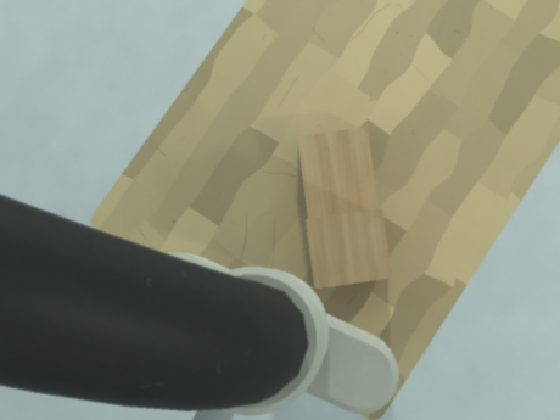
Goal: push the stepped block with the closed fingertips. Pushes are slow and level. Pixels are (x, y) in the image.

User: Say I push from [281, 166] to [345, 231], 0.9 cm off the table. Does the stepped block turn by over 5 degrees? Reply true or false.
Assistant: true
